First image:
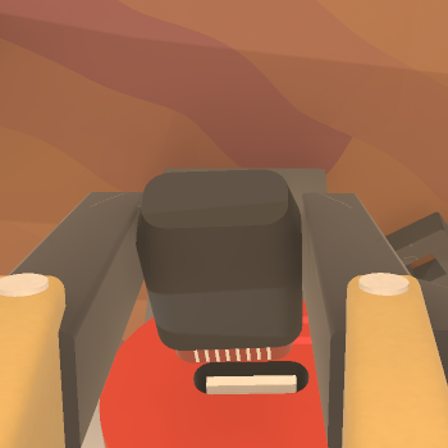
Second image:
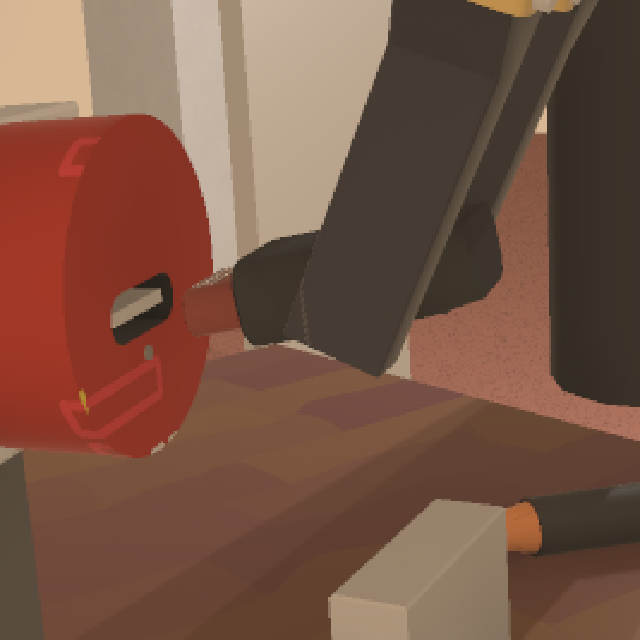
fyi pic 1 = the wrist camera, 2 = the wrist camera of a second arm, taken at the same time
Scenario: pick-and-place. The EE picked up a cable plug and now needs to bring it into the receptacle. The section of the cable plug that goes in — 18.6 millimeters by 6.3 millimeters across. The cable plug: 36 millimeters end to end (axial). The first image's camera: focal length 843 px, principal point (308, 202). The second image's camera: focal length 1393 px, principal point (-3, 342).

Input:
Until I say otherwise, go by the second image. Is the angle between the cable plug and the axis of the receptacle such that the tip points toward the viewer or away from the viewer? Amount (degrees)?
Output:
Toward, 1°
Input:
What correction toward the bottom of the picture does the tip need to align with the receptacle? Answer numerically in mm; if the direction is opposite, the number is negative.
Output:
0.8
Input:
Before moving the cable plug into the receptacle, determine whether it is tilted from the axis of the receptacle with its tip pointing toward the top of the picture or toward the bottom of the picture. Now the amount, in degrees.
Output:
Down, 11°
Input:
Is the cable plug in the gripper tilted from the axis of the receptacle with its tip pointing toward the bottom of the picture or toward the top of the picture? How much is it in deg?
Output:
Down, 11°
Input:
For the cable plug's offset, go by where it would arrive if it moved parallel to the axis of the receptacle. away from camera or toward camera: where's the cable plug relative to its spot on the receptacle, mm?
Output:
away from camera, 2.6 mm
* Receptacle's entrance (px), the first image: (251, 377)
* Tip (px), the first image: (234, 344)
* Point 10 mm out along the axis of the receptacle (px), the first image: (251, 336)
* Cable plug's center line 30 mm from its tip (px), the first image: (218, 225)
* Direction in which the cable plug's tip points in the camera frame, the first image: [0.00, 0.65, 0.76]
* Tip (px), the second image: (209, 302)
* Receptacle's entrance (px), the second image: (143, 307)
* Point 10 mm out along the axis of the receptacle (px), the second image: (213, 308)
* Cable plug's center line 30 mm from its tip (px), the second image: (437, 258)
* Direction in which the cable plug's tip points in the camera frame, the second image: [-0.84, 0.16, 0.51]
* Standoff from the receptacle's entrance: 8.3 mm
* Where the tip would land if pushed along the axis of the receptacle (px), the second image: (151, 301)
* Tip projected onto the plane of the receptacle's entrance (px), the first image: (234, 378)
